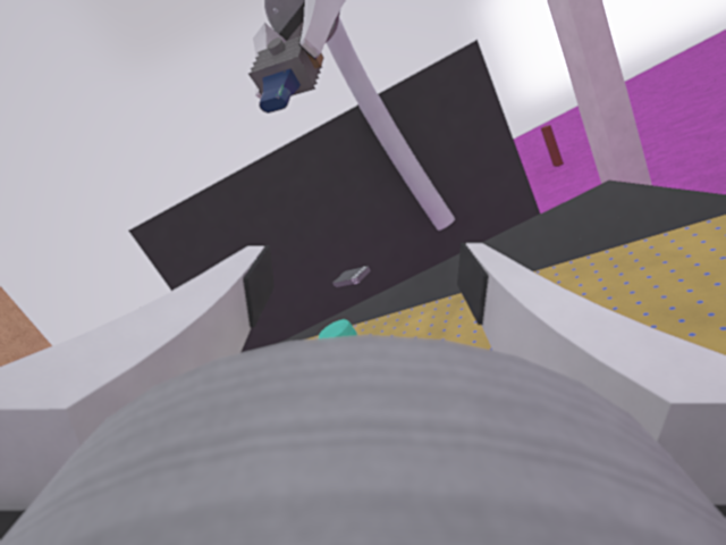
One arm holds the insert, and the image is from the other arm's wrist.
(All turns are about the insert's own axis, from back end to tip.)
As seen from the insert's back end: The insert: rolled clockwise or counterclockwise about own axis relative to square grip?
counterclockwise
